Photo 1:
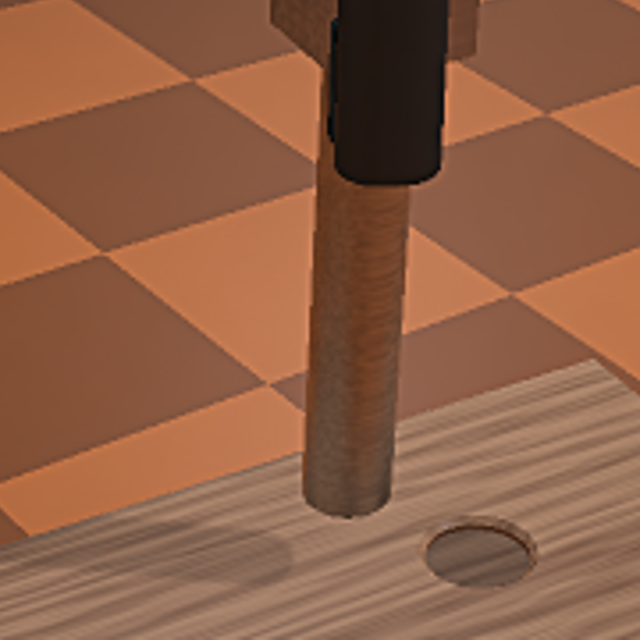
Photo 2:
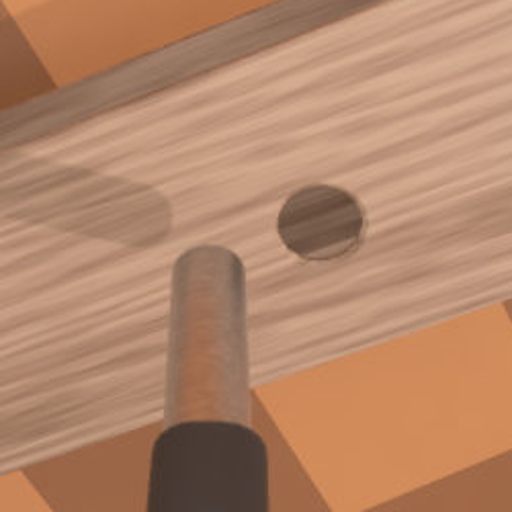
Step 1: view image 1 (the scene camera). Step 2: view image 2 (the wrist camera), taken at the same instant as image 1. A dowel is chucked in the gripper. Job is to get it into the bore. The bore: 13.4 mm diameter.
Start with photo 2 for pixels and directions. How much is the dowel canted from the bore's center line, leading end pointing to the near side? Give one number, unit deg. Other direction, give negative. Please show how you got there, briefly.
Leading end at (208, 275)
30 mm back along its center line: (207, 412)
If it were straight, that would be at (207, 399)
The difference has a component of 13.7 px to the far side
At about 6.48 px/mm, that's 13.7 / 6.48 = 2.1 mm
Its tail end leans asin(2.1 / 30) = 4° that way, so its leading end points to the near side
Answer: 4
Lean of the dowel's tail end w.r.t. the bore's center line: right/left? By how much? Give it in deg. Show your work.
Leading end at (208, 275)
30 mm back along its center line: (207, 412)
If it were straight, that would be at (207, 399)
The difference has a component of 1.9 px left
At about 7.96 px/mm, that's 1.9 / 7.96 = 0.2 mm
Its tail end leans asin(0.2 / 30) = 0° that way
Answer: 0 degrees
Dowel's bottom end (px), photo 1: (346, 488)
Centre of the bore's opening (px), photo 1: (478, 550)
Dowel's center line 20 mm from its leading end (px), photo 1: (354, 351)
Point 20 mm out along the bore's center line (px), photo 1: (487, 412)
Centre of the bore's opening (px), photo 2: (320, 226)
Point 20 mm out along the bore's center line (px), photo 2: (331, 294)
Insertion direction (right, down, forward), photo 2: [-0.02, -0.45, 0.89]
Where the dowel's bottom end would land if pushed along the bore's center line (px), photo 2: (209, 237)
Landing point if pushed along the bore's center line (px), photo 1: (342, 570)
